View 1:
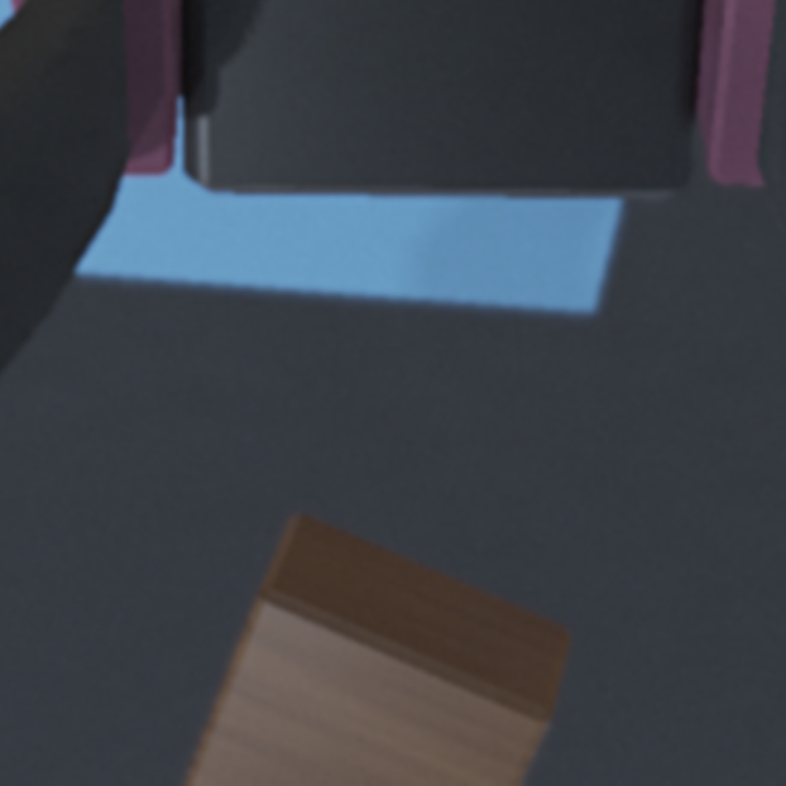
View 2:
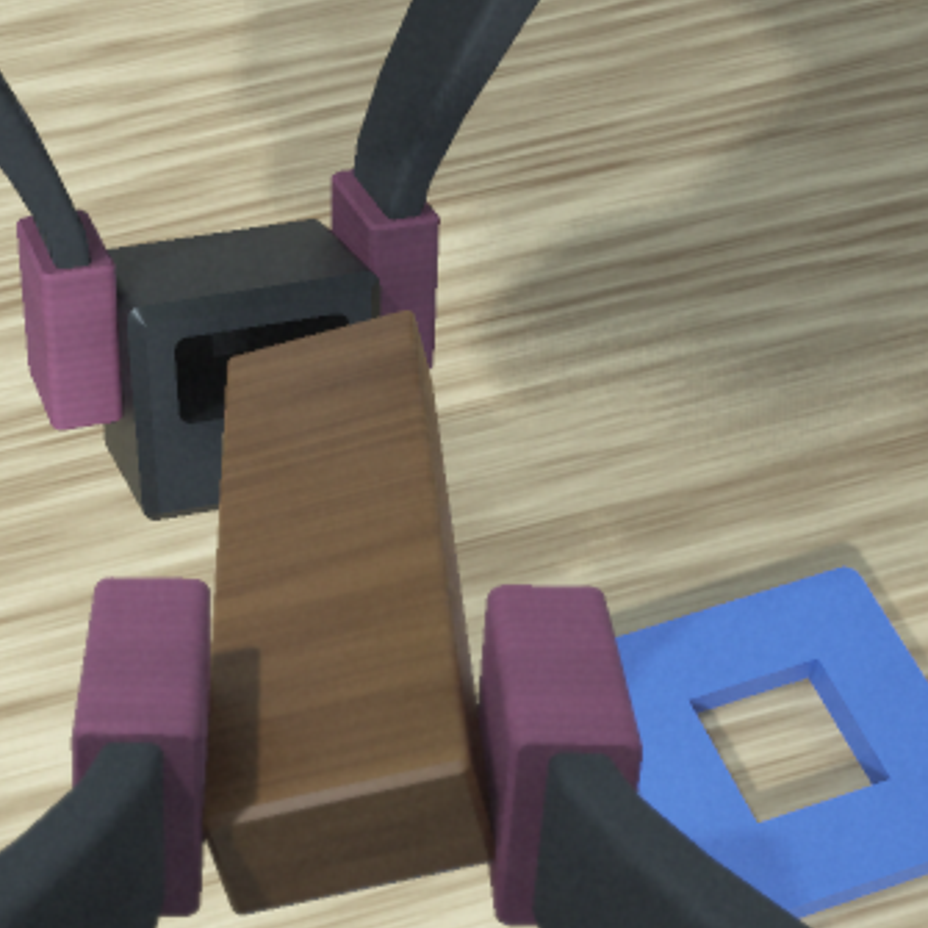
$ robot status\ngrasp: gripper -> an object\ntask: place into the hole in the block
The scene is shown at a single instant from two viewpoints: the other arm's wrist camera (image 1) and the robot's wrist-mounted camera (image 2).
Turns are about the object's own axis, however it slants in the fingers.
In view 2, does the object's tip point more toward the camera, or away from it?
away
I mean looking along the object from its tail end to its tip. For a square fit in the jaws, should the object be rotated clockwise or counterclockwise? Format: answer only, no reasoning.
clockwise
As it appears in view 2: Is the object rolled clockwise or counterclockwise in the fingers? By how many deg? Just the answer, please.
17° counterclockwise
